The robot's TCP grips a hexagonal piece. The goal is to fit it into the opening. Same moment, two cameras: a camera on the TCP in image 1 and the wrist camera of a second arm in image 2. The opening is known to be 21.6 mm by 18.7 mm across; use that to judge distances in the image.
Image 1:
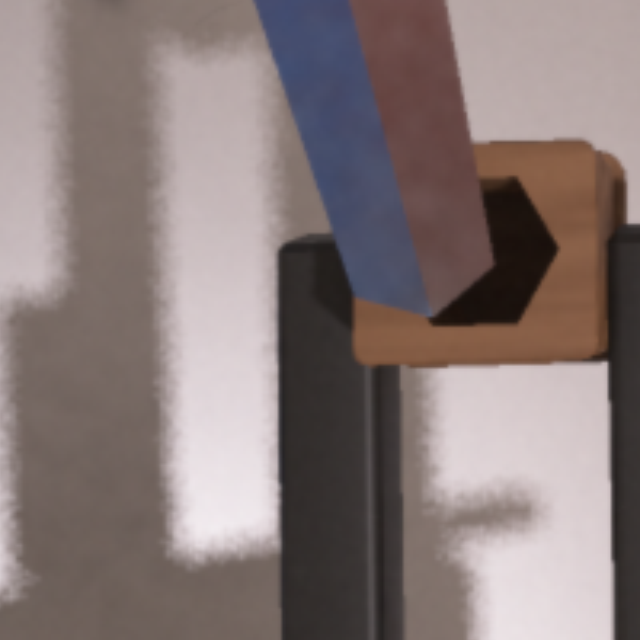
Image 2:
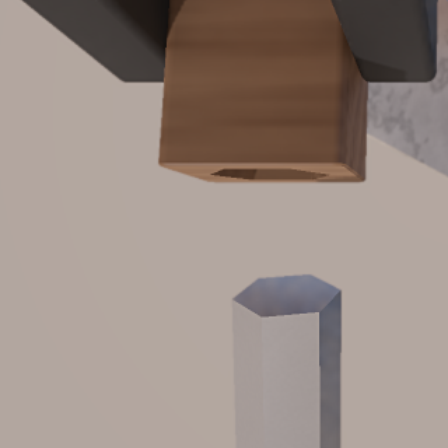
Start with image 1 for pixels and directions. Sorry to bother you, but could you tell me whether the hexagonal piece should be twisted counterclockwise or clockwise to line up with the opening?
Counterclockwise

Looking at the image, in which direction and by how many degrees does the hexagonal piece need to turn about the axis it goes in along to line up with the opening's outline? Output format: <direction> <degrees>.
counterclockwise 17

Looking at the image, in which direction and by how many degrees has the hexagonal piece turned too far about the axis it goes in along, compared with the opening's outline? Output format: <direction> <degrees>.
clockwise 17

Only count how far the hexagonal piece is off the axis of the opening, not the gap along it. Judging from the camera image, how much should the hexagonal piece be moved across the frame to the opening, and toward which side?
4 mm toward the right

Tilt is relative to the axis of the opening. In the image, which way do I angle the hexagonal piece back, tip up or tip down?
Tip up

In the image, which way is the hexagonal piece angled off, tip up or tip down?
Tip down

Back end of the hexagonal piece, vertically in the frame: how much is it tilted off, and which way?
23°, up
